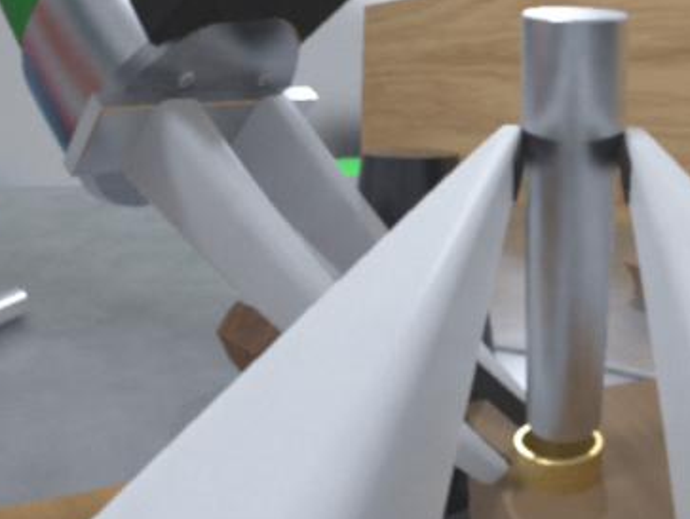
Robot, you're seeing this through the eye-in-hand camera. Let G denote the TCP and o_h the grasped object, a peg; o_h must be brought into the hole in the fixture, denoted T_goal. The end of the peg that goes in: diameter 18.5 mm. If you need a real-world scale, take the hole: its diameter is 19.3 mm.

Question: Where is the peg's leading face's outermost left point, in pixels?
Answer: (526, 416)
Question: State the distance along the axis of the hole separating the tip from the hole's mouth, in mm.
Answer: 6.8 mm
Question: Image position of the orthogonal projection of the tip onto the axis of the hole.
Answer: (559, 417)
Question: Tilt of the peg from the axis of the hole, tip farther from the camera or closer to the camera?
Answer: farther
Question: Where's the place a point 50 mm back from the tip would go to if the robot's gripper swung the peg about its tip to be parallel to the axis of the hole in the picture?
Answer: (568, 224)
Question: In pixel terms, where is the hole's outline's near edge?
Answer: (557, 459)
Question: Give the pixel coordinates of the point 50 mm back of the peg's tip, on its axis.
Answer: (569, 241)
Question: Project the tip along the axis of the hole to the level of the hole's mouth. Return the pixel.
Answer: (563, 440)
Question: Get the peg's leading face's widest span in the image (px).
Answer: 75 px
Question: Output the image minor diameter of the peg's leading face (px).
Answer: 48 px
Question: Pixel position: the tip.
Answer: (563, 417)
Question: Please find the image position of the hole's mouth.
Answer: (558, 440)
